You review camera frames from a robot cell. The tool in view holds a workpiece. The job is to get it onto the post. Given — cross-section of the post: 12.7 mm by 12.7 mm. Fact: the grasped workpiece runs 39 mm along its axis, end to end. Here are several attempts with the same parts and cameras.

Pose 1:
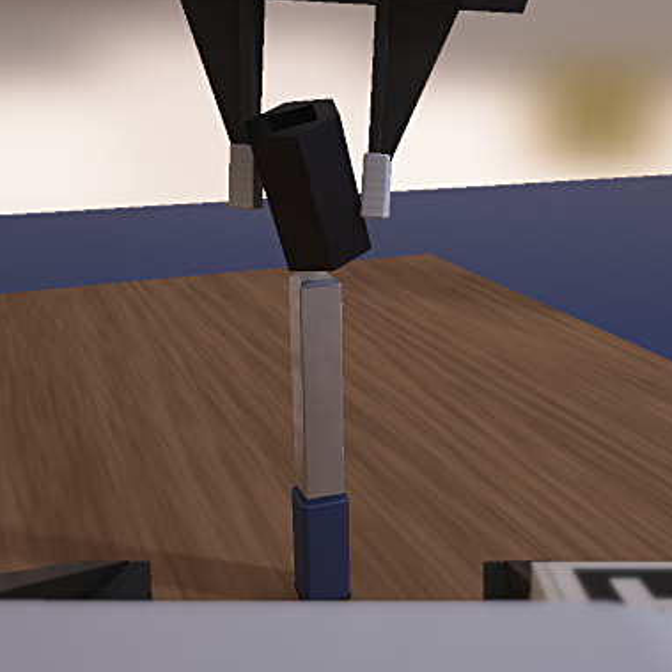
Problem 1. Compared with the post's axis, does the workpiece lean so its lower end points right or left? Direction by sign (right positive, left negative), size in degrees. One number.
13

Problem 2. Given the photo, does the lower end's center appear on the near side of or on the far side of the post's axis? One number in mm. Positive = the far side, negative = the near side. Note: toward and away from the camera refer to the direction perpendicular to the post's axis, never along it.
1.0
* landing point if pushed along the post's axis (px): (327, 275)

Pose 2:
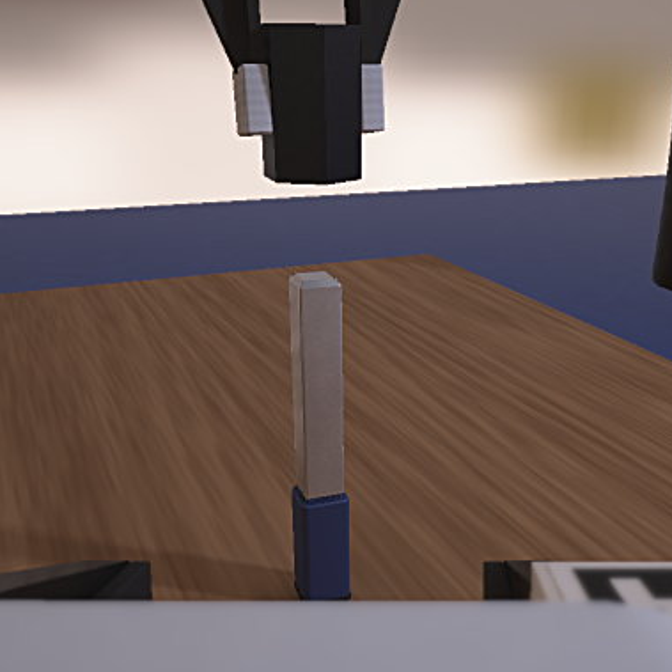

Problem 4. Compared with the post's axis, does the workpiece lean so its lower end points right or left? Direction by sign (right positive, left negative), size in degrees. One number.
0

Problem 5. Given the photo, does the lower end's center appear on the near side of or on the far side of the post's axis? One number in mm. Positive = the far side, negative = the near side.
0.0
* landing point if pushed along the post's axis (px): (314, 275)

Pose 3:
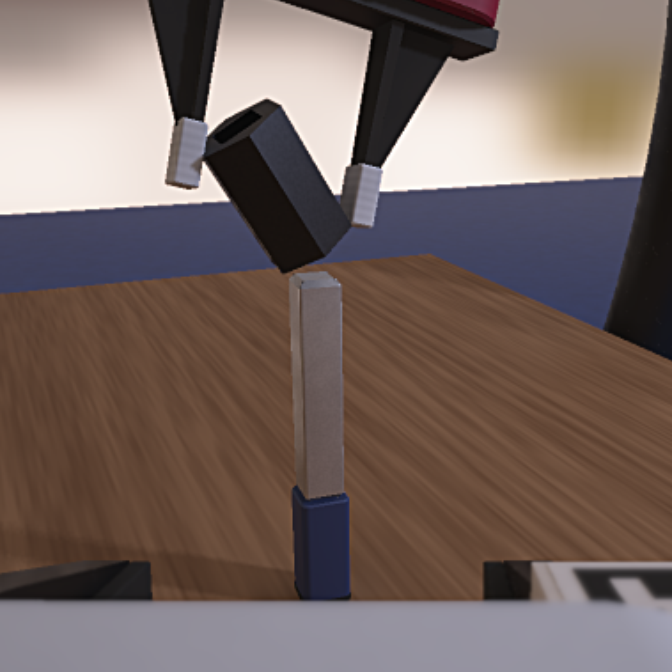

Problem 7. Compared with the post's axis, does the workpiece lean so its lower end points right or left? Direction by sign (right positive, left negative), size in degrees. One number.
29

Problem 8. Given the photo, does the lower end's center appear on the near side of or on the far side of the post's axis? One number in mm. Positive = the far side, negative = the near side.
4.9
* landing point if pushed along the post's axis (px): (311, 271)

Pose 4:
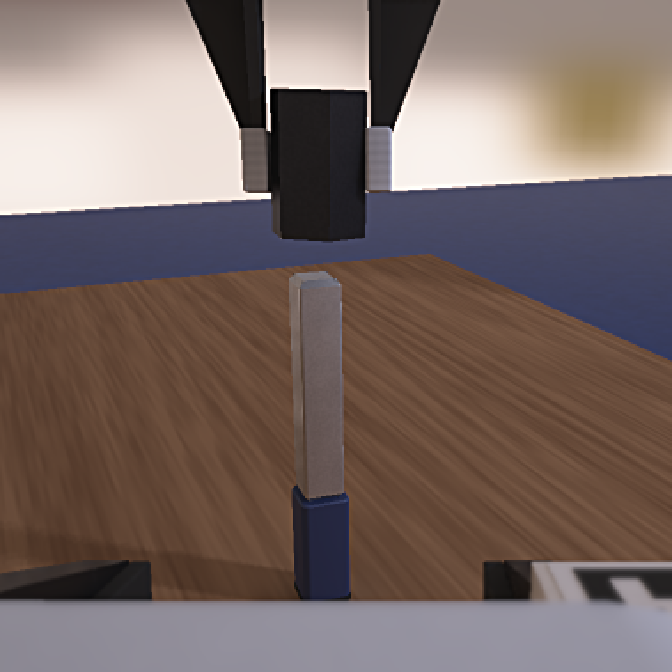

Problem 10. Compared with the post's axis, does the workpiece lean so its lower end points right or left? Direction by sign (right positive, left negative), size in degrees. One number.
-1

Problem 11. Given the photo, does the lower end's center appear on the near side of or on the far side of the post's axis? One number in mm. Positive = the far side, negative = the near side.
1.3
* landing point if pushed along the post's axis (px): (319, 274)
